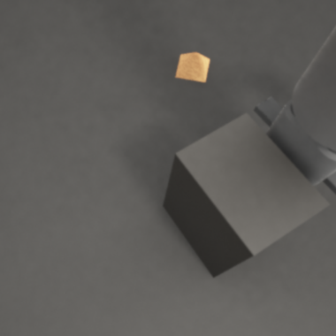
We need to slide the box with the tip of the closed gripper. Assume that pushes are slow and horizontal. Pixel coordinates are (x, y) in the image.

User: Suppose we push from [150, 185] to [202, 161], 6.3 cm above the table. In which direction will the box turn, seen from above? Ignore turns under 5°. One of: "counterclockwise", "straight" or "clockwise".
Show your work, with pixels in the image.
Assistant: In the image, it goes mostly right.
The center of mass is at [228, 205]. Projected to the push's height, it's at [234, 197].
The push's line passes above the center of mass.
Pushing right, above the center of mass, turns it clockwise.
Answer: clockwise
